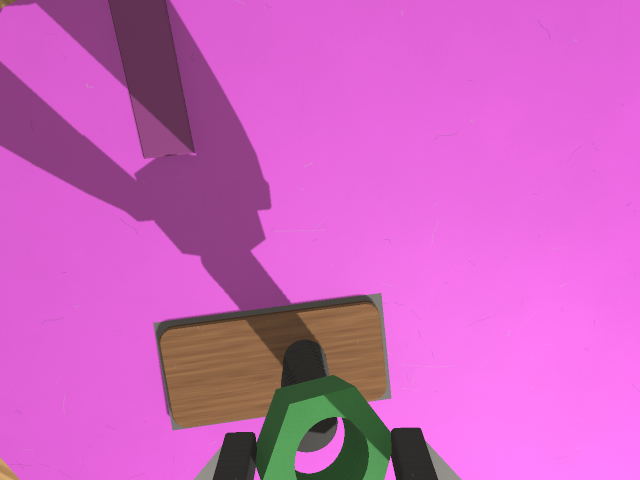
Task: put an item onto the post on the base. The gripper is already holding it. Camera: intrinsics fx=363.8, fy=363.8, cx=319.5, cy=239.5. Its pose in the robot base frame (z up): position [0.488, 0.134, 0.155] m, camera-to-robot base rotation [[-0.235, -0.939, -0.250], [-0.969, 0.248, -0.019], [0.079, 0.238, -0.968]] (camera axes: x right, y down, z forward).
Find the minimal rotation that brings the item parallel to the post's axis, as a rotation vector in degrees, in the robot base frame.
[-18, -12, 2]
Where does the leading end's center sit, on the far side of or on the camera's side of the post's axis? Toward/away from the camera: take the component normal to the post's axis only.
Camera's side
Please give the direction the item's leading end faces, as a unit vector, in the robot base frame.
[-0.31, 0.33, -0.89]
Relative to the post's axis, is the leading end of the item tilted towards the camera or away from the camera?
Away
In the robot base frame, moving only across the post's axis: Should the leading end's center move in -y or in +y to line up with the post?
+y
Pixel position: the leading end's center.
(313, 436)
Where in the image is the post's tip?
(308, 426)
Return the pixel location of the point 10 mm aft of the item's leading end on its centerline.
(324, 448)
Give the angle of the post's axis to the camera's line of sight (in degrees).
34
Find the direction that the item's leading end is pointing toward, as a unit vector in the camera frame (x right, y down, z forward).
[-0.32, 0.16, 0.94]
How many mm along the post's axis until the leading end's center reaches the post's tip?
8.3 mm
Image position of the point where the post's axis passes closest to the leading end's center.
(309, 443)
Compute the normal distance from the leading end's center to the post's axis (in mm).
2.6
